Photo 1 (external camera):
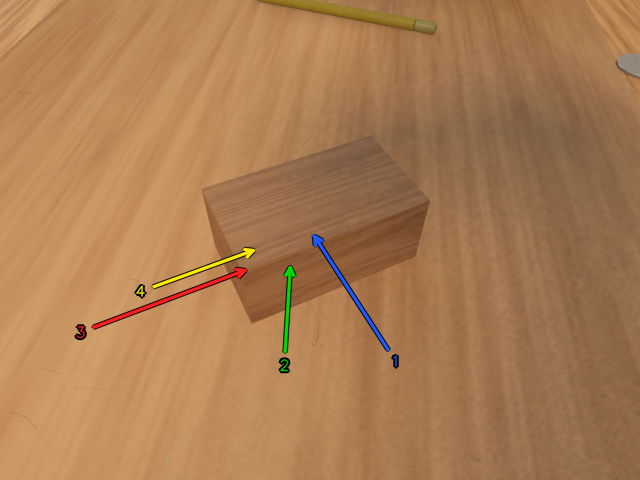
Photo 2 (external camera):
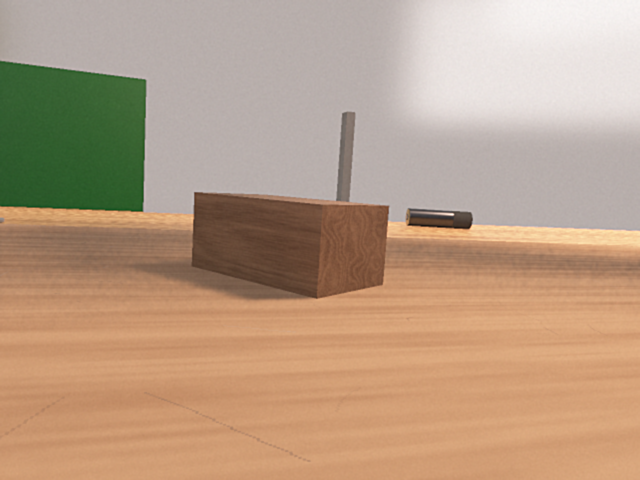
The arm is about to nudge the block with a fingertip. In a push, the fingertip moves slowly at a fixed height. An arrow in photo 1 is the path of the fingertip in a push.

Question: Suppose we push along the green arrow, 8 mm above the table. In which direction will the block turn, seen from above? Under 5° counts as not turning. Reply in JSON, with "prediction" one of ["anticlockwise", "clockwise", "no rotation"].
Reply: {"prediction": "clockwise"}
